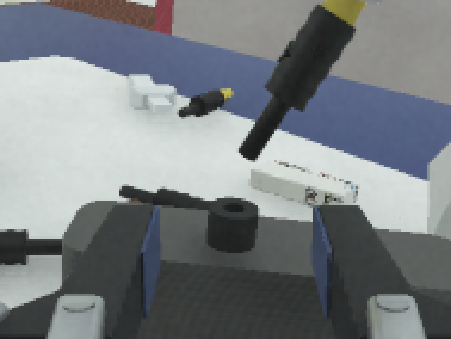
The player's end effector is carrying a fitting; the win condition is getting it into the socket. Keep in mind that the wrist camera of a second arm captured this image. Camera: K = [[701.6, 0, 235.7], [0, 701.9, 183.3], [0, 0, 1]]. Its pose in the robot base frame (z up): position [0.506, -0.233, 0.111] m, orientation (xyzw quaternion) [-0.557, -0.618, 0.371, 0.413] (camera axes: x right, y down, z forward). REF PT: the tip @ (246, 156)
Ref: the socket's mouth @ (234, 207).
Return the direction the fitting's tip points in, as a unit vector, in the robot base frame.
[0.08, -0.44, -0.89]
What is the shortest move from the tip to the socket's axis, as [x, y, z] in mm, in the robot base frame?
[0.9, -1.5, 0.0]
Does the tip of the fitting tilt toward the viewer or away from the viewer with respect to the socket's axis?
Toward
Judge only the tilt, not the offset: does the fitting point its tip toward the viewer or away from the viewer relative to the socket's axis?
Toward
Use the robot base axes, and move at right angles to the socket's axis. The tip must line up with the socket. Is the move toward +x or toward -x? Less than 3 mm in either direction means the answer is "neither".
neither
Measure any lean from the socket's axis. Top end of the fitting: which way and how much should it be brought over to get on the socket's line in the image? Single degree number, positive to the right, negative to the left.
-26°
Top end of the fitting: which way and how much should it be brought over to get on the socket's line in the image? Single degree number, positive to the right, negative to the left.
-26°
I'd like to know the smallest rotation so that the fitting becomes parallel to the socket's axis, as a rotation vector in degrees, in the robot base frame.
[26, 5, 0]
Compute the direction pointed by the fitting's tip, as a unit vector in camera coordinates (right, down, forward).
[-0.53, 0.81, 0.27]
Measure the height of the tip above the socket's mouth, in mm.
13 mm
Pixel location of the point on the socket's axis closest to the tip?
(239, 156)
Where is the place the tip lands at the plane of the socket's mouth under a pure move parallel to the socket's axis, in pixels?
(240, 206)
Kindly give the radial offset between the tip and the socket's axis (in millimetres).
2 mm
